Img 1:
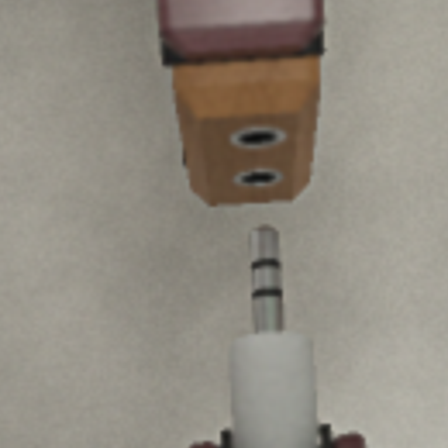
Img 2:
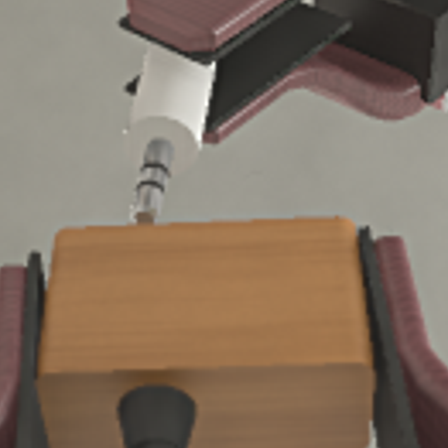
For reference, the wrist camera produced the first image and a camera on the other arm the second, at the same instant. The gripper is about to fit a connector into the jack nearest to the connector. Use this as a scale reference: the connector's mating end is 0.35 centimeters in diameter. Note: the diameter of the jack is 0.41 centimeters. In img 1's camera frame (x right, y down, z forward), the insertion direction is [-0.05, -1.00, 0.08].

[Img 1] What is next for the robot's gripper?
Tilt the connector's rear end 7° to the far side, pivoting on its tip. Move the connector 2.3 mm to the near side. Then guide it straight in.
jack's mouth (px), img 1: (258, 177)
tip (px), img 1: (263, 230)
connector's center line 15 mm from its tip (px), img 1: (271, 353)
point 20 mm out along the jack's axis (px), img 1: (268, 349)
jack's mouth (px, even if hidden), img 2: (162, 251)
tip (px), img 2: (144, 219)
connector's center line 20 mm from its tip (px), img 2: (167, 117)
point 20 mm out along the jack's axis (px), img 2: (166, 145)
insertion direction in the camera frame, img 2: [-0.03, 0.70, -0.71]
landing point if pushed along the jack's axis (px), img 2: (142, 250)
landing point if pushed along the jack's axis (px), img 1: (261, 184)
